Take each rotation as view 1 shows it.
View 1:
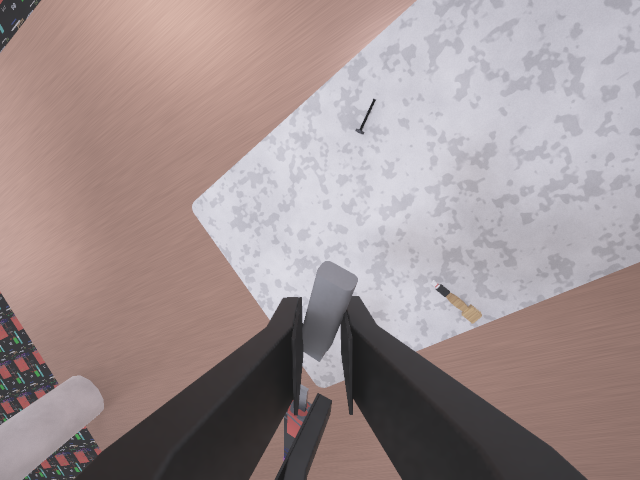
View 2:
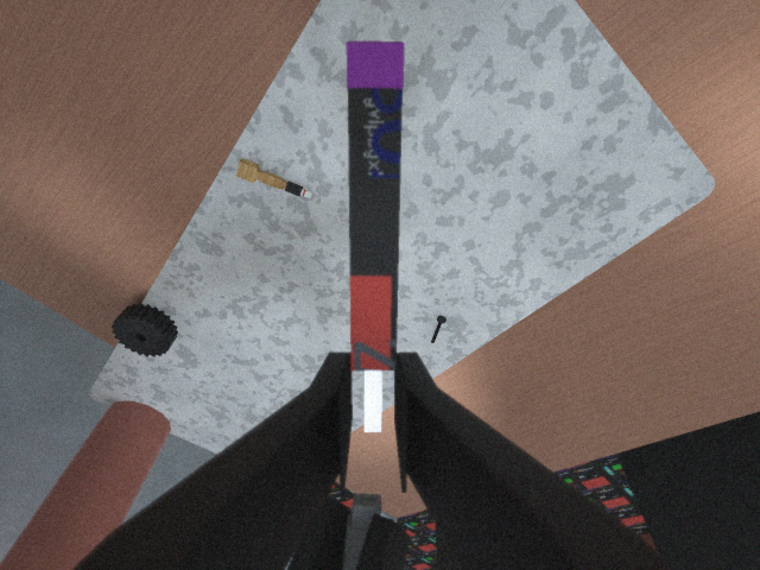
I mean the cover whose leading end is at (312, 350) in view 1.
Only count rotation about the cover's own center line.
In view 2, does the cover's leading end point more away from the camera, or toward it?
toward

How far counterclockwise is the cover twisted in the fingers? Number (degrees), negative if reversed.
-31.0
